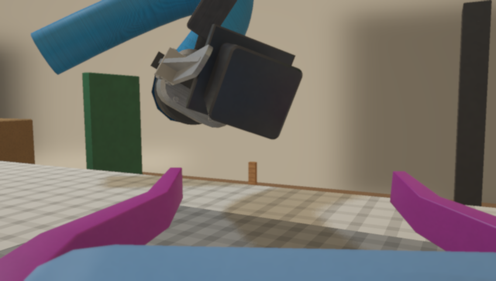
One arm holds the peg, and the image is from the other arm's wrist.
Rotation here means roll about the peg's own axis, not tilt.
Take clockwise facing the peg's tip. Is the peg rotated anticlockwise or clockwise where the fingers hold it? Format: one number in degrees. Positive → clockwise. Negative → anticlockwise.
-12

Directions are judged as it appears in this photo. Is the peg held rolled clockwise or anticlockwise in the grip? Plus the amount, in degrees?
anticlockwise, 12°

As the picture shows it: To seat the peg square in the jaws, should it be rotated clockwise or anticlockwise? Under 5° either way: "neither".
clockwise

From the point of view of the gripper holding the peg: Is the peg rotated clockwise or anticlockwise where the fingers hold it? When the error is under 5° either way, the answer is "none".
clockwise
